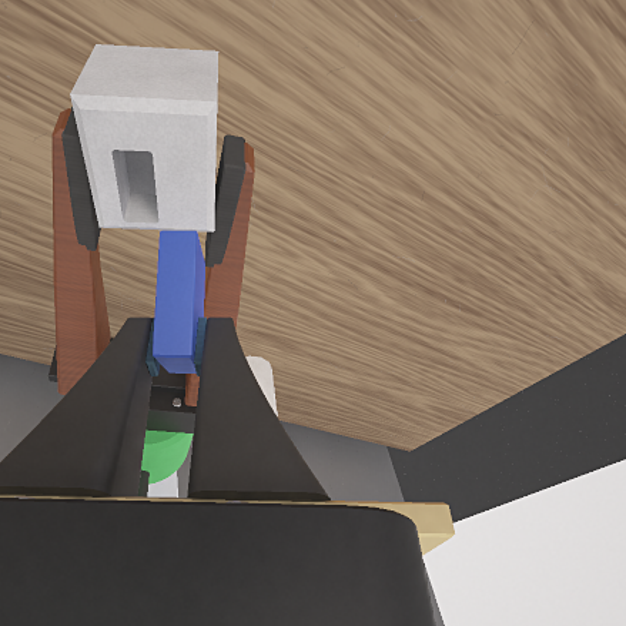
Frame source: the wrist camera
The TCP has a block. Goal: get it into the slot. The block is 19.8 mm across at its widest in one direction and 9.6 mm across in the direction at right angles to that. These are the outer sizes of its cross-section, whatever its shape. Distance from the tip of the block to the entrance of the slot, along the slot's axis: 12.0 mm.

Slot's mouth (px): (136, 189)
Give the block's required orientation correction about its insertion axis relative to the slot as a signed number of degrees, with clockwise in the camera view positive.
6°
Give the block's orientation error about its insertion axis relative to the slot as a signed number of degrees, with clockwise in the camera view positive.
-6°
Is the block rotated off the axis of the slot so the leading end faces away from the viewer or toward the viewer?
Toward
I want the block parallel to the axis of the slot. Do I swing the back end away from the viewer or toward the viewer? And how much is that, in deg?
Toward, 26°
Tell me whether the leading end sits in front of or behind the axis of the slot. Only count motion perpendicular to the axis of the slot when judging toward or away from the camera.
Behind
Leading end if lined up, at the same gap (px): (131, 214)
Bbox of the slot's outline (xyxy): [111, 149, 159, 223]
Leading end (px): (184, 248)
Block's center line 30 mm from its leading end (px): (179, 354)
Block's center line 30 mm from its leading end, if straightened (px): (177, 328)
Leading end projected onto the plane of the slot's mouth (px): (186, 222)
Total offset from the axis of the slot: 16.3 mm
